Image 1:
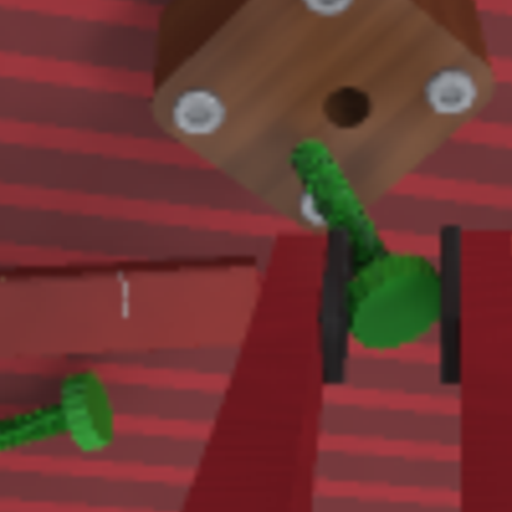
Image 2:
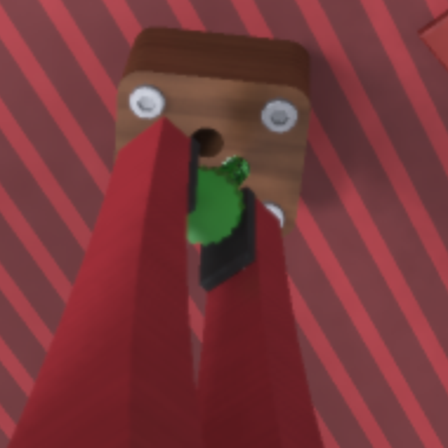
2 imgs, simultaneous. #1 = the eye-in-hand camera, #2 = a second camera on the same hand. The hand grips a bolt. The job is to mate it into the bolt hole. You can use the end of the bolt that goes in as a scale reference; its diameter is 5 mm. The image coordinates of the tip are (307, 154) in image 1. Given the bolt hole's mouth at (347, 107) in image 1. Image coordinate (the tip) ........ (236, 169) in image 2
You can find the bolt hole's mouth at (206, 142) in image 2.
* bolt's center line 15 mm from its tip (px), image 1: (351, 229)
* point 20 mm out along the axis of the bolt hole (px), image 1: (356, 199)
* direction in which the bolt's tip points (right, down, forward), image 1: [-0.43, -0.62, 0.65]
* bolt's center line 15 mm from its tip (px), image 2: (220, 186)
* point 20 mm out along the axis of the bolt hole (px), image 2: (197, 199)
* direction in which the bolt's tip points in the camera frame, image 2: [0.16, -0.17, 0.97]
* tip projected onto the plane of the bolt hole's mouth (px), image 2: (238, 153)
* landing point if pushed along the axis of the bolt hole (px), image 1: (306, 129)
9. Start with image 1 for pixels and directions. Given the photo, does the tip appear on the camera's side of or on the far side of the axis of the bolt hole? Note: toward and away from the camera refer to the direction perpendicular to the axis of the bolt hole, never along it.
far side
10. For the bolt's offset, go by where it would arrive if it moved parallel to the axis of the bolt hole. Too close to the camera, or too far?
Too far.
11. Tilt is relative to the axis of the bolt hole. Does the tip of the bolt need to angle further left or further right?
Further right
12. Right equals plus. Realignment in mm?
6 mm
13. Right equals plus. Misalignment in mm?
-6 mm
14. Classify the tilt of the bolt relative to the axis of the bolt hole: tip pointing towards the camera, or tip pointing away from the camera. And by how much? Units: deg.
7 degrees towards
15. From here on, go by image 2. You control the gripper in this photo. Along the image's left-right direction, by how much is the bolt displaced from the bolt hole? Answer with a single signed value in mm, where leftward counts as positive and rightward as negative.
-6 mm
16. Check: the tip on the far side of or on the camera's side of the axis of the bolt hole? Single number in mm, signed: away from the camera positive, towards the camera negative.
1
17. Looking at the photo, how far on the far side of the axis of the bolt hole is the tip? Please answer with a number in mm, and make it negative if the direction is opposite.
1
